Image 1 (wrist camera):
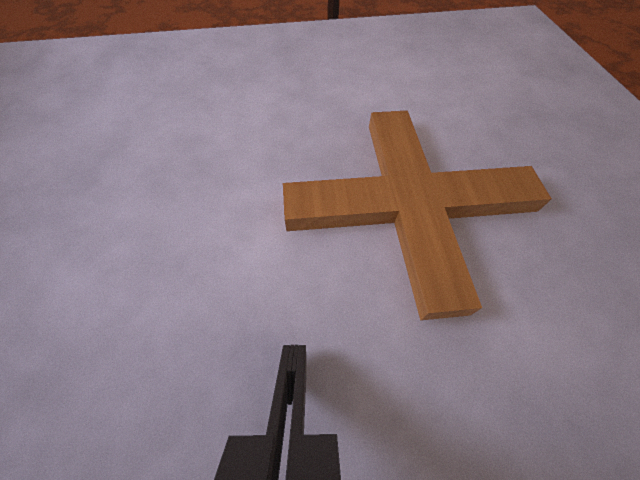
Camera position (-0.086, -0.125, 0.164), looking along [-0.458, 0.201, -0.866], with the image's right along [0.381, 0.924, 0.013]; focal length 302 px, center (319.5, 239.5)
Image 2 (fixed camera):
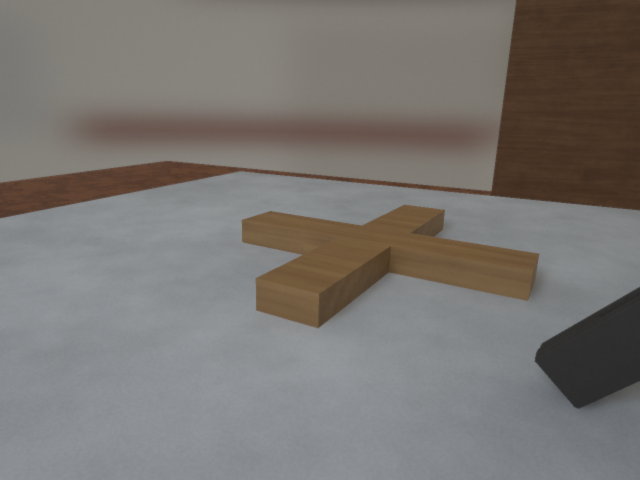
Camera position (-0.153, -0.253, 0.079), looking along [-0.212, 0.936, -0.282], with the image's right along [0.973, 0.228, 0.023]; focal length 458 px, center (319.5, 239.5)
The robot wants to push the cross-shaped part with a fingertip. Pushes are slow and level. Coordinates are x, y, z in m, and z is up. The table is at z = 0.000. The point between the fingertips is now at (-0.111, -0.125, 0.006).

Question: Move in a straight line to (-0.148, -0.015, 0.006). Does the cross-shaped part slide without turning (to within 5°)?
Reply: No
